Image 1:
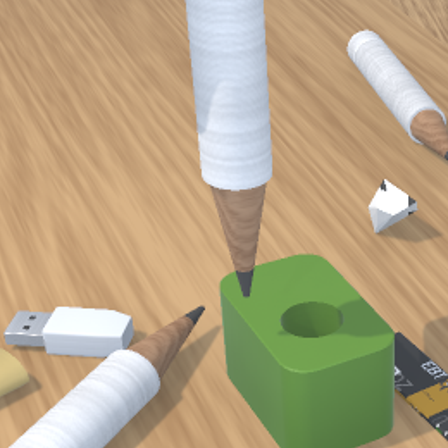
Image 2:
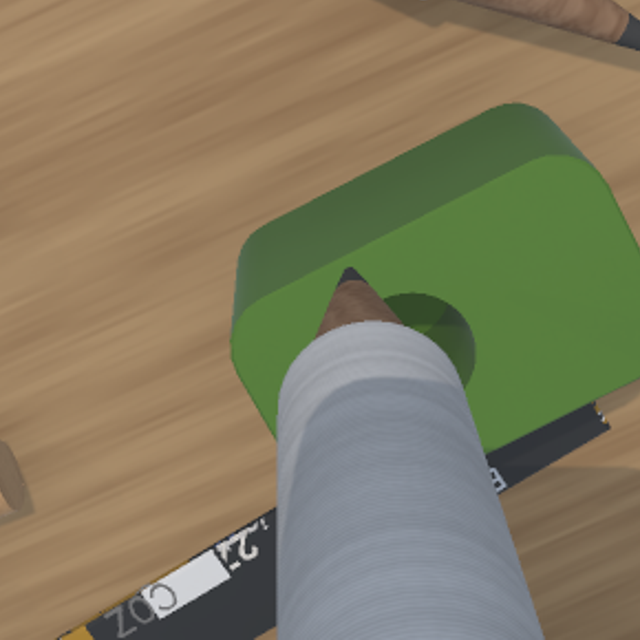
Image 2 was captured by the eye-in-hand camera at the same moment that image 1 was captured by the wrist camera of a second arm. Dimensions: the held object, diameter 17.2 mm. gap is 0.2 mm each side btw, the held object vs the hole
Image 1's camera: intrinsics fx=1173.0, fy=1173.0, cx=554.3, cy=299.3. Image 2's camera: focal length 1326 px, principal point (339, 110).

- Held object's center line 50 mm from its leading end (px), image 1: (234, 126)
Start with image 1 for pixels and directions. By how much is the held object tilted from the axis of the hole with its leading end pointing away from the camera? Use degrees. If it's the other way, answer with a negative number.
0
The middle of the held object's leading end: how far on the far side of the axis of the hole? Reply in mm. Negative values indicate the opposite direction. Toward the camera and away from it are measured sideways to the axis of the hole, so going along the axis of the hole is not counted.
-7.4
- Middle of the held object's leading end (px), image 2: (350, 273)
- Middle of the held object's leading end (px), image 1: (246, 295)
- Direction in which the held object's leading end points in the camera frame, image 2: [-0.05, -0.21, 0.98]
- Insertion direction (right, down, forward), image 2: [-0.05, -0.21, 0.98]
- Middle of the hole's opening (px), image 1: (312, 319)
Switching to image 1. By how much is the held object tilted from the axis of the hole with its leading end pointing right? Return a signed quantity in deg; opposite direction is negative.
0
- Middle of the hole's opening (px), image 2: (410, 355)
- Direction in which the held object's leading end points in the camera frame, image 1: [-0.09, 0.82, 0.56]
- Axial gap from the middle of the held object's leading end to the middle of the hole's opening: 14.3 mm
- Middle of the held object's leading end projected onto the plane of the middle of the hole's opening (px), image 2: (344, 236)
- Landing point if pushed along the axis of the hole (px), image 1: (249, 338)
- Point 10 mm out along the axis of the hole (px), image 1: (311, 290)
